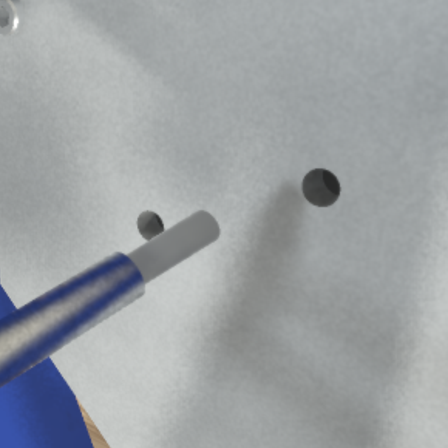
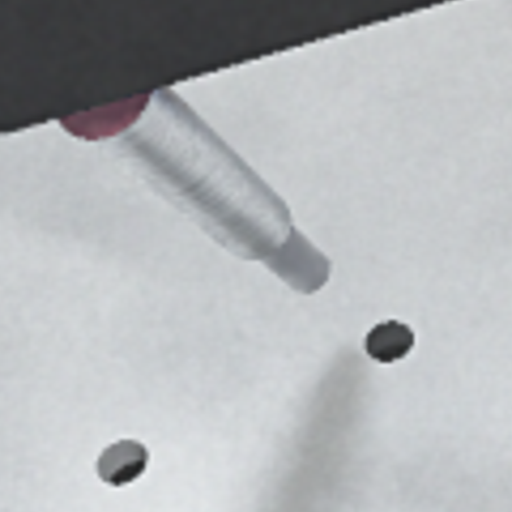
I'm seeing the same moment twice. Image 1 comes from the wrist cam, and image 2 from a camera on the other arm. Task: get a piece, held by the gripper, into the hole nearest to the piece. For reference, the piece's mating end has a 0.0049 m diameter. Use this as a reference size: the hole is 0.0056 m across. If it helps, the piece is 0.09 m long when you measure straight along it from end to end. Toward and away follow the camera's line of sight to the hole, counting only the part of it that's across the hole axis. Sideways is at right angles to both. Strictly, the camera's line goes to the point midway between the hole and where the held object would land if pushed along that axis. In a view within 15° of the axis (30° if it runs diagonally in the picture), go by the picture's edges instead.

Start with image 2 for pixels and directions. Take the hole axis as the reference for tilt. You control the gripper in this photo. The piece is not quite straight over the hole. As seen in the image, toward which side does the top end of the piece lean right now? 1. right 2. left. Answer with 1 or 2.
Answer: 2
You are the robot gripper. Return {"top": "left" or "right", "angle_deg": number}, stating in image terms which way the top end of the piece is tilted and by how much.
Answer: {"top": "left", "angle_deg": 14.6}
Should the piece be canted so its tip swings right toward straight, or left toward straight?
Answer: Left
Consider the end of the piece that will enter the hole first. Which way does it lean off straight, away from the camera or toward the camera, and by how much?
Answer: Away from the camera, 10.4°
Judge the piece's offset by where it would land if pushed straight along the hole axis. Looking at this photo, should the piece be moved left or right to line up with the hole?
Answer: It should be moved right.
